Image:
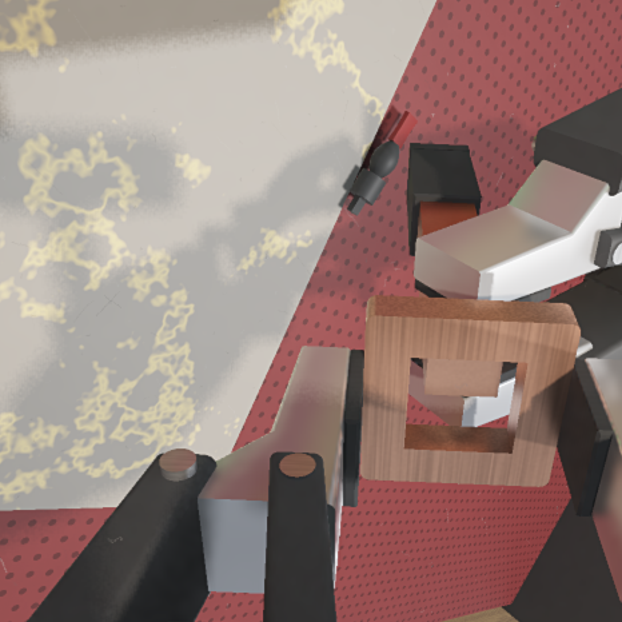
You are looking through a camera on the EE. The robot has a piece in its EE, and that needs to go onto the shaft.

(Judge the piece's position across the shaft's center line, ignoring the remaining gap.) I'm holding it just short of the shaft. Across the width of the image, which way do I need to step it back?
To the right.

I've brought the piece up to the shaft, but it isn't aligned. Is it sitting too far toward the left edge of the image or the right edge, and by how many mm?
The left edge, 1 mm

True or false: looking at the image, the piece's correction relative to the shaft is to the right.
True

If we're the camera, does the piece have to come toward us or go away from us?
toward us
